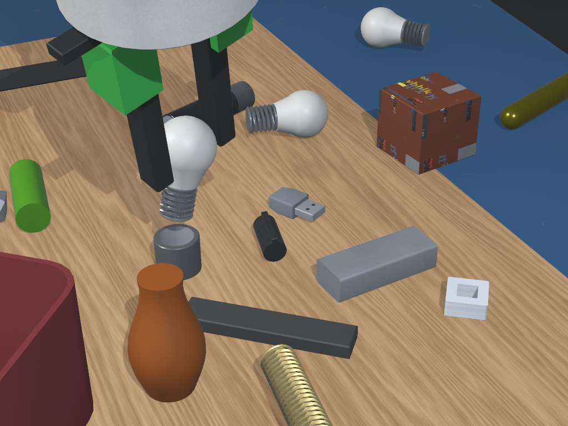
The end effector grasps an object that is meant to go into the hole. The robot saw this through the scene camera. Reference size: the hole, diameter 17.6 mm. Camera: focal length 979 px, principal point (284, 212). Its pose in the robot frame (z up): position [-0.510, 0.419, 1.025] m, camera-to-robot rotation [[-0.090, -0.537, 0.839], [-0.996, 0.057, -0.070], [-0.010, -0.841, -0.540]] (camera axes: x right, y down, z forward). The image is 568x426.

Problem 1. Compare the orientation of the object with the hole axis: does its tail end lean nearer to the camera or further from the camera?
Further
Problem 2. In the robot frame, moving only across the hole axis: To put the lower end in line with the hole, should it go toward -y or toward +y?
+y
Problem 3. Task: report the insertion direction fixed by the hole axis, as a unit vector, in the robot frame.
[0.00, 0.00, -1.00]
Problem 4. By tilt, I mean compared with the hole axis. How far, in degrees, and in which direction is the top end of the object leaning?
12° to the right
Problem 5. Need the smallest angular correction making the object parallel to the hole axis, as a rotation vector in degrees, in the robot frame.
[-11, -8, 0]
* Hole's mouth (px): (176, 236)
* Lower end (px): (176, 214)
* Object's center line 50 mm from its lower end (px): (189, 118)
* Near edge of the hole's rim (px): (177, 246)
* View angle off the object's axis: 65°
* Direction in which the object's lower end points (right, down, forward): [-0.17, 0.90, 0.40]
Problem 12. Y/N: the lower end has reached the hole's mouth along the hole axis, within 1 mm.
No
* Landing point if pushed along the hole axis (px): (177, 237)
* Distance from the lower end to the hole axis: 1.2 mm
